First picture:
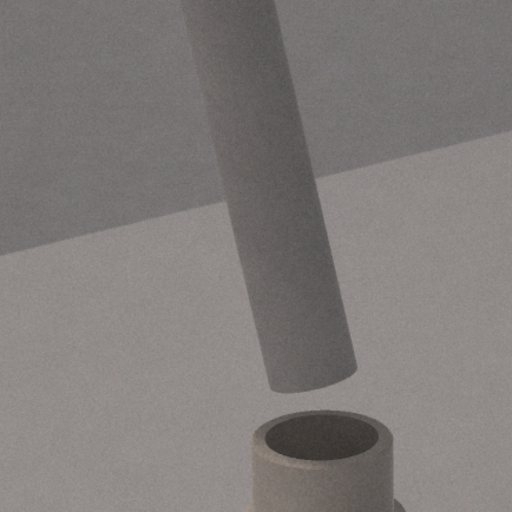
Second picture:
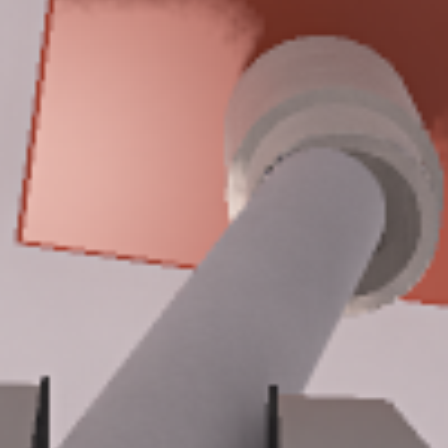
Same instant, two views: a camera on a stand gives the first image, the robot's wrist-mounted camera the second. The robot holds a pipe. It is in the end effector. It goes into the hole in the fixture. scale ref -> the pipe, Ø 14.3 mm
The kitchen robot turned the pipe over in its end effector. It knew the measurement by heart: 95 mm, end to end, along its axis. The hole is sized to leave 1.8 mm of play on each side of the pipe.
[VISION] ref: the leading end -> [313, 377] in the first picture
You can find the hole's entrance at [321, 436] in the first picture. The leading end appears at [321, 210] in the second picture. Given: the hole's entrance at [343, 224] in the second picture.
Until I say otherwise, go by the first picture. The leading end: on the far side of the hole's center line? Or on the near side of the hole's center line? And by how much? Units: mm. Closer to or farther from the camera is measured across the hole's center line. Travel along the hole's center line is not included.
Far side, 5 mm
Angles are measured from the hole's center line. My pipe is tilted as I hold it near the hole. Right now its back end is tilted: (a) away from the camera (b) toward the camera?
a
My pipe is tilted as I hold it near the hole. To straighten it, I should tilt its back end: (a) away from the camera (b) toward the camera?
b
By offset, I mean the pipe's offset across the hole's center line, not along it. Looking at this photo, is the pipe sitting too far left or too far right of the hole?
It's sitting too far left.
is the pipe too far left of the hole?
yes
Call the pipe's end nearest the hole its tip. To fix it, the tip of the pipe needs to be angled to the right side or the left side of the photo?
It needs to be angled to the left side.
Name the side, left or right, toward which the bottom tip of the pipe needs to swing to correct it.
left
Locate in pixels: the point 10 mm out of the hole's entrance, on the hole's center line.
[320, 377]
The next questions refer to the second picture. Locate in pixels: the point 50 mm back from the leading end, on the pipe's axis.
[228, 360]
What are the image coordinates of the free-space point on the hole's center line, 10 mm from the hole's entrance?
[350, 250]
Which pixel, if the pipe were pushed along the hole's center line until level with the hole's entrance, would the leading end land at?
[317, 191]
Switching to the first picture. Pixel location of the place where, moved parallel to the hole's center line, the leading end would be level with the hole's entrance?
[314, 424]
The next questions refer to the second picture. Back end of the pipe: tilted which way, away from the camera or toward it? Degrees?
Toward the camera, 3°
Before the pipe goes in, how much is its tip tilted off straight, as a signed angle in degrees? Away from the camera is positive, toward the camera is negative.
+3°
